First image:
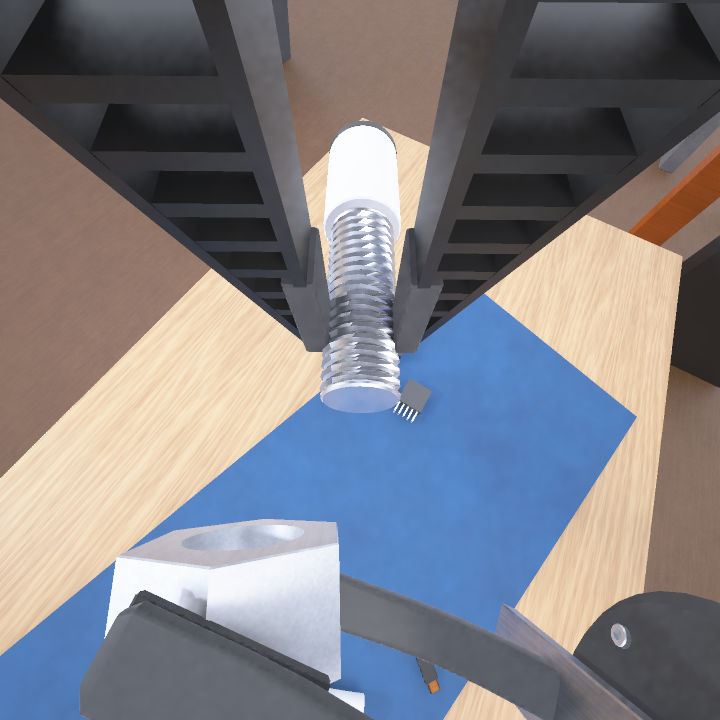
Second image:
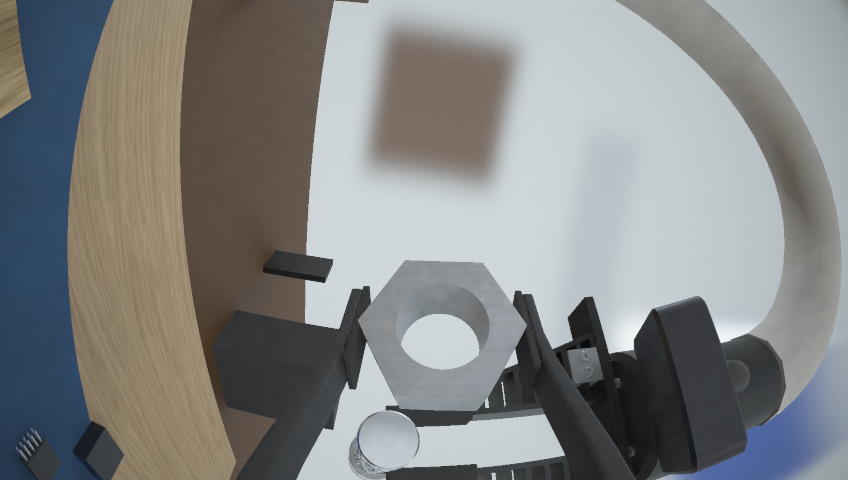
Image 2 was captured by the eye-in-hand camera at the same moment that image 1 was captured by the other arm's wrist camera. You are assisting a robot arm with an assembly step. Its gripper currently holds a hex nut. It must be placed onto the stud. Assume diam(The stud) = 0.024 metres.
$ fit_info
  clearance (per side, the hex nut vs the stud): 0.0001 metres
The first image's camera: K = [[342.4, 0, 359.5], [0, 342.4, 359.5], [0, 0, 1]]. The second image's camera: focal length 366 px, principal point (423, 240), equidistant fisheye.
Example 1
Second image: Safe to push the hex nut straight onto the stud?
Not yet. Swing the hex nut's rear end 11° right and 3° up in the image, pivoting on its leading end. Move the hex nut 11.4 mm left and 24.1 mm down in the image. Then slide it straight on.
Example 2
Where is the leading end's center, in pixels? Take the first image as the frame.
(245, 535)
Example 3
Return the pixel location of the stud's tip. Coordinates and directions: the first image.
(360, 400)
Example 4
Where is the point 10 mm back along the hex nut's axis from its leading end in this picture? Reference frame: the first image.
(242, 590)
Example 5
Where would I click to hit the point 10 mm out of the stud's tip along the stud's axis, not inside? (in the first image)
(359, 435)
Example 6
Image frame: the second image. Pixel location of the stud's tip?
(388, 439)
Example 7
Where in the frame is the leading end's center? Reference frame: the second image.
(440, 349)
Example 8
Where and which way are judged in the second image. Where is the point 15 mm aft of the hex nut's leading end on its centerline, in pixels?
(442, 331)
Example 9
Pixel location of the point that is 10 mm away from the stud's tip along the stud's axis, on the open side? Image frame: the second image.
(391, 436)
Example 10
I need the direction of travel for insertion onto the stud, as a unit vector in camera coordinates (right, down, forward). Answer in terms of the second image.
[-0.19, 0.61, 0.77]
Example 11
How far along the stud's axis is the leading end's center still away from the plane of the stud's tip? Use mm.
34.8 mm
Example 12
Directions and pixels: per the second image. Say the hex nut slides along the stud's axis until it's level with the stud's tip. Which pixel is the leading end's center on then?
(419, 380)
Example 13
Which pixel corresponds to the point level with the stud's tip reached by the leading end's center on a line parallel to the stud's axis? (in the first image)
(268, 382)
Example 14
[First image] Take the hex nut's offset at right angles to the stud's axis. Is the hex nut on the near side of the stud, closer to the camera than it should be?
Yes
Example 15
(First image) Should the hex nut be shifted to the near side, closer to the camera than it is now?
No
